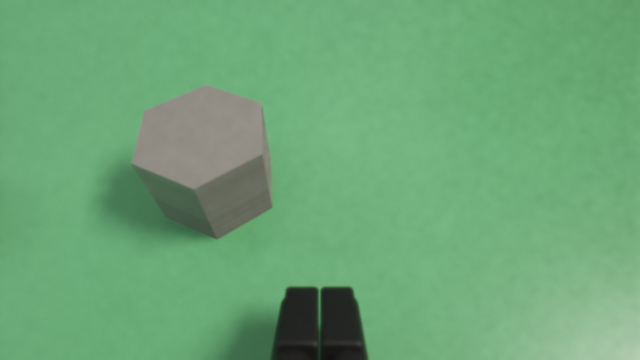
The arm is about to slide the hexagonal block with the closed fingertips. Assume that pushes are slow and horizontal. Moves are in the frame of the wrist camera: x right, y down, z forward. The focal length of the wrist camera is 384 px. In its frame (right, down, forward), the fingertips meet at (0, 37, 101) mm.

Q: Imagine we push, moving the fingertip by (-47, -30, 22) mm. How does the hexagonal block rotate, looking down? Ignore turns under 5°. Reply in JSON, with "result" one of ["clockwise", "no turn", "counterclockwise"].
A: {"result": "clockwise"}
